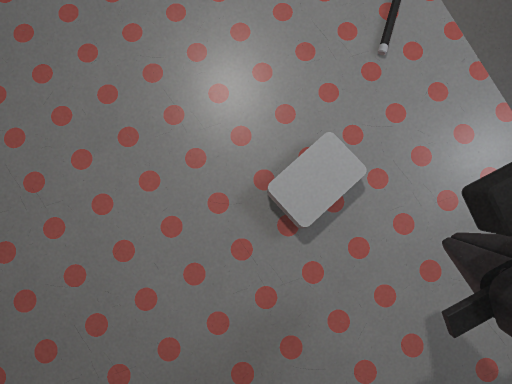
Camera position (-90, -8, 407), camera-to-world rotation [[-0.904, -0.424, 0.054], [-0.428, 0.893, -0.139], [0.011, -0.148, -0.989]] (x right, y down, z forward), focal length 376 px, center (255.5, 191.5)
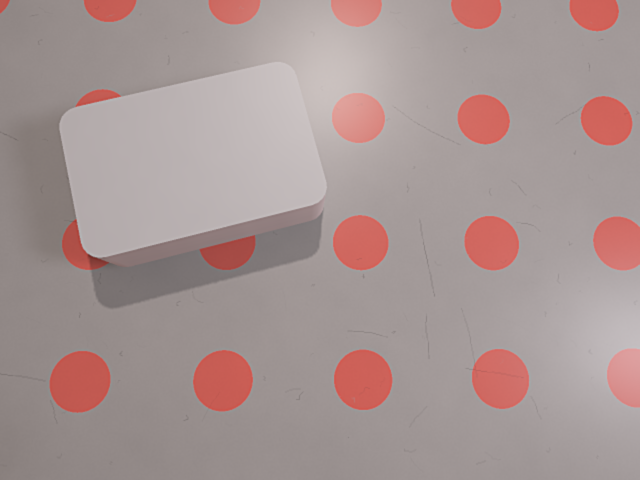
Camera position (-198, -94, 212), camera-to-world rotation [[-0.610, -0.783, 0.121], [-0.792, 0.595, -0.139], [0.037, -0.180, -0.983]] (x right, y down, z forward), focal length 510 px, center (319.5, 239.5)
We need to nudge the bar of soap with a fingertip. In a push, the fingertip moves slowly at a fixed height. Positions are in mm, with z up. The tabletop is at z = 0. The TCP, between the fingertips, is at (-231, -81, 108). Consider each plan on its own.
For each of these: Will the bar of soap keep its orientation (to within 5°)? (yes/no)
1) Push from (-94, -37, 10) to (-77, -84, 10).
no
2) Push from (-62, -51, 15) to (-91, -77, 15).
yes
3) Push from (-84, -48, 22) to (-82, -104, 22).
no
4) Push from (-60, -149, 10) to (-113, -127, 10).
no
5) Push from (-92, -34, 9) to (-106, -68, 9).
yes
